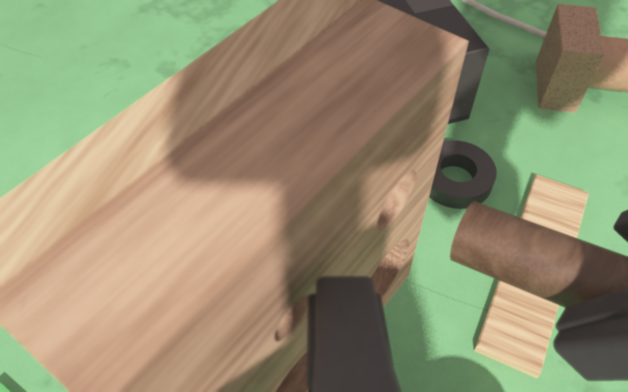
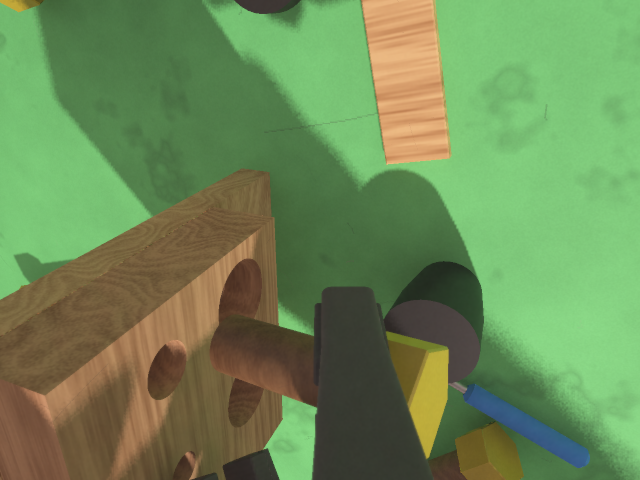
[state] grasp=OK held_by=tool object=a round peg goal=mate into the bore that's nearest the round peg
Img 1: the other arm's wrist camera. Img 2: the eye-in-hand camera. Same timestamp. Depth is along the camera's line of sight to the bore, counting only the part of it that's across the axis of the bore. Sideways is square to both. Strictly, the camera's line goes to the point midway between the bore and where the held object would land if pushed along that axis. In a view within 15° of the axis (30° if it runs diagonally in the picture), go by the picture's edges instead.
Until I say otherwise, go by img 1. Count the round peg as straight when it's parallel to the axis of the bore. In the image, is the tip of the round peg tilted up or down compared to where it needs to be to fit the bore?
down
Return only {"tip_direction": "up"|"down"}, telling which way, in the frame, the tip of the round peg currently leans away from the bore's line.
{"tip_direction": "down"}
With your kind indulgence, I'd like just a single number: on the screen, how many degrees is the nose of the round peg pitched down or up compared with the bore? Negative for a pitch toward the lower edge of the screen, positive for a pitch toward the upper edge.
-9°
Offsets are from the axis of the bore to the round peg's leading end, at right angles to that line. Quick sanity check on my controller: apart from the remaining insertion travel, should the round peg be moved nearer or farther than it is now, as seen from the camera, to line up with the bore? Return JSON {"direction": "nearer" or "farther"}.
{"direction": "nearer"}
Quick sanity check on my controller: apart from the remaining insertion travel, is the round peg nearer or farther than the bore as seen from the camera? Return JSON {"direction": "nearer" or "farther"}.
{"direction": "farther"}
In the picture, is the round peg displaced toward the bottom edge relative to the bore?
No
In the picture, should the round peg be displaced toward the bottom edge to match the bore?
Yes
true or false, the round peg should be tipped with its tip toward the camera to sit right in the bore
true
